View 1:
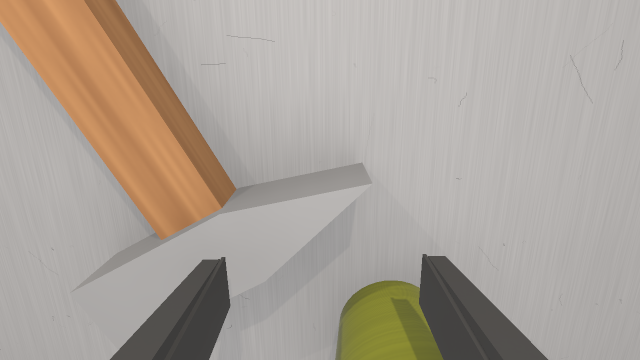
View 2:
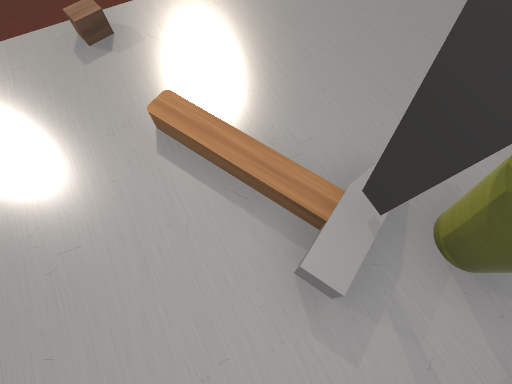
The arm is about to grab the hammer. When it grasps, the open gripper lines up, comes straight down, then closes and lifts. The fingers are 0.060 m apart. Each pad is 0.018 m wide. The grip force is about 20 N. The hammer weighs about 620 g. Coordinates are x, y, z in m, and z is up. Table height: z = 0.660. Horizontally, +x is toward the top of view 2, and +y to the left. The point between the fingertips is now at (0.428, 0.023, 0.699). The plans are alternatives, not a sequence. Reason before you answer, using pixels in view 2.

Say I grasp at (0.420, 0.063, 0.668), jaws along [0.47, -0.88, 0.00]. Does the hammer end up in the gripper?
Open fingertips: (304, 226) and (374, 188)
Their height above the table: 0.008 m
Way in: a finger hits the hammer at (393, 185).
Answer: No.

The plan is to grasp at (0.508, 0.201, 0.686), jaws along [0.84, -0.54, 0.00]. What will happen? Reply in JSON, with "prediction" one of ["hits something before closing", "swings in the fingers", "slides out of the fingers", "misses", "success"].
Open fingertips: (128, 119) and (179, 69)
Their height above the table: 0.026 m
Way in: clear.
Between the pads: nothing. They close 0.005 m short of it.
Answer: {"prediction": "misses"}
